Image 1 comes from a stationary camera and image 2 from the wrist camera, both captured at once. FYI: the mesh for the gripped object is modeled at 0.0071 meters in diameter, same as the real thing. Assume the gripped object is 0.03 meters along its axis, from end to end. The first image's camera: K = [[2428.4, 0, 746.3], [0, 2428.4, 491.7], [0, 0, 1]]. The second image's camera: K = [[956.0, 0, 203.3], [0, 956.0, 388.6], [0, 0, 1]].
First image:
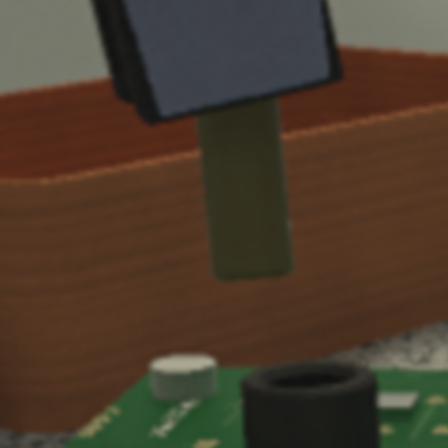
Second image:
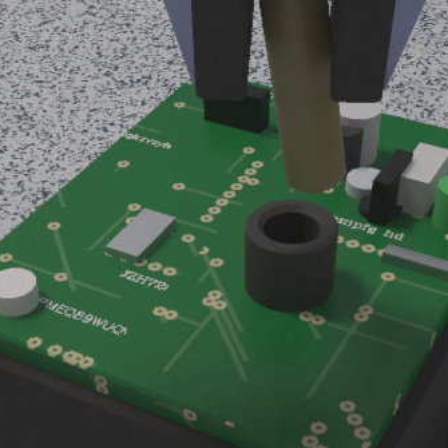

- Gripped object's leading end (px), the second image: (316, 178)
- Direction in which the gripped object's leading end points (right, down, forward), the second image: [0.19, 0.71, 0.68]
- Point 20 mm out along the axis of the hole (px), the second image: (299, 79)
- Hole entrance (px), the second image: (291, 223)
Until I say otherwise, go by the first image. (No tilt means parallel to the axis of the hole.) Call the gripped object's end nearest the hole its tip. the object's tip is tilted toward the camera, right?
yes
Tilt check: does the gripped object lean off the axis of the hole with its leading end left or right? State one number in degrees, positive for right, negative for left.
2
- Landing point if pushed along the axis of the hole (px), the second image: (311, 245)
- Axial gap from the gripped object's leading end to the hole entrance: 9.8 mm
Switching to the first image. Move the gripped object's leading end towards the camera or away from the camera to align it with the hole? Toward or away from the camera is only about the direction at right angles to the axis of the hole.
Away
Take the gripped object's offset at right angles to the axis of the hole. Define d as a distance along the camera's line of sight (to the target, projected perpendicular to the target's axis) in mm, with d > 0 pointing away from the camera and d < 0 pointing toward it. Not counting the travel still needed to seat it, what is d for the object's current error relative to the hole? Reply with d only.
-3.4
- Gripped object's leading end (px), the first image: (254, 278)
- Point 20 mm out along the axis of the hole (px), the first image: (294, 152)
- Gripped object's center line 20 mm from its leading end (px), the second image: (295, 15)
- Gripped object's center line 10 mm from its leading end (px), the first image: (242, 161)
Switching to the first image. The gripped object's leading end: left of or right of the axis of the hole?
Left
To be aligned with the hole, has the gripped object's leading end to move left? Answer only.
No
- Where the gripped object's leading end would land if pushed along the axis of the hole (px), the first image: (261, 387)
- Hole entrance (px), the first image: (308, 375)
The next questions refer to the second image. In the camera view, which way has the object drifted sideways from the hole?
To the right
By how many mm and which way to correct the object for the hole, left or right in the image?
2.7 mm left
